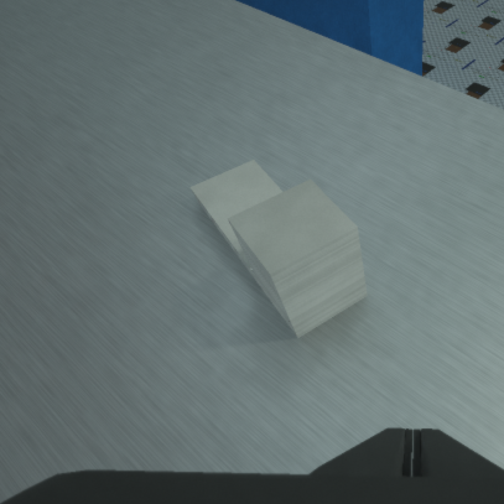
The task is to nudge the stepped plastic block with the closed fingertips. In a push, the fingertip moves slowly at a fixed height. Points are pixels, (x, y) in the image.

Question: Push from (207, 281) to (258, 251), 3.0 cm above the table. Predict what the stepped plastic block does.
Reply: It slides along with almost no turn.
